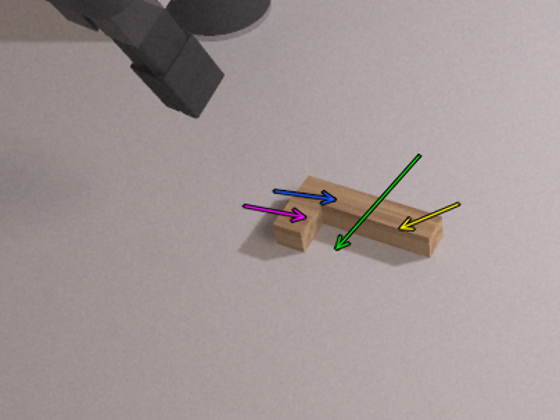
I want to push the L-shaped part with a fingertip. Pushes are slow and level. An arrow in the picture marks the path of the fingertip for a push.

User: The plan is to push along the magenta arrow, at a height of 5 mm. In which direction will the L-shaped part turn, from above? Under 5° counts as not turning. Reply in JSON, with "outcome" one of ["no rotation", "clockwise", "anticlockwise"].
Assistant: {"outcome": "no rotation"}
